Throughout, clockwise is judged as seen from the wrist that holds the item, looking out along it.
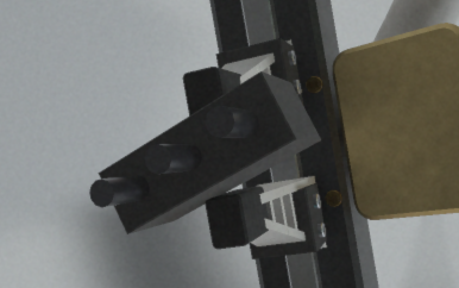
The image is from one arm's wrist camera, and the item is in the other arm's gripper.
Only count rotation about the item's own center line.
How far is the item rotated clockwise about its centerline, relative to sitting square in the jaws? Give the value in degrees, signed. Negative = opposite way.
+19
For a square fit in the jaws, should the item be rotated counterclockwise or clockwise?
Counterclockwise
